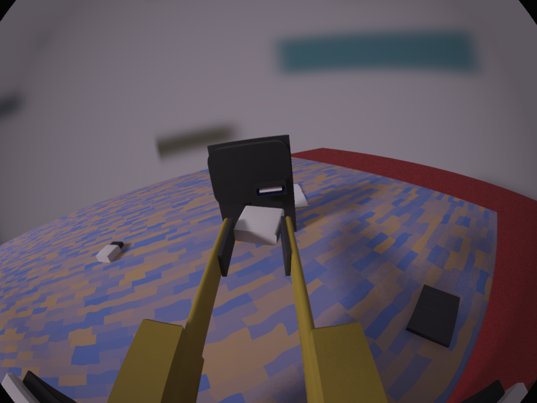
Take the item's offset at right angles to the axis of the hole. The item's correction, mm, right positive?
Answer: 2.2 mm
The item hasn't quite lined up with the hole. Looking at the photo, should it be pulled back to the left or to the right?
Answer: It should be pulled back to the right.
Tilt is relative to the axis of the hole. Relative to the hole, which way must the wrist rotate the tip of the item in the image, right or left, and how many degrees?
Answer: Left, 14 degrees
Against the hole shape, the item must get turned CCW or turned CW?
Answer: CCW
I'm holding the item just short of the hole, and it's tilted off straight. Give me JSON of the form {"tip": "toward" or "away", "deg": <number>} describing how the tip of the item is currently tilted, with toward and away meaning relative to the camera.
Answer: {"tip": "toward", "deg": 10}
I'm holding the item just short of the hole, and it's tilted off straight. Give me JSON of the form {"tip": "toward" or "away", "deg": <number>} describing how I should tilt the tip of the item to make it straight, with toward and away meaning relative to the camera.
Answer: {"tip": "away", "deg": 10}
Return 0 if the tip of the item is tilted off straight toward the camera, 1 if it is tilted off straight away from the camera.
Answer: 0
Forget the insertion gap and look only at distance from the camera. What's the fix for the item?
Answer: Move it toward the camera.
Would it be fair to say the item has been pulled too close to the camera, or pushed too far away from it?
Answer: pushed
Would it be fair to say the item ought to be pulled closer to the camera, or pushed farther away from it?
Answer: pulled
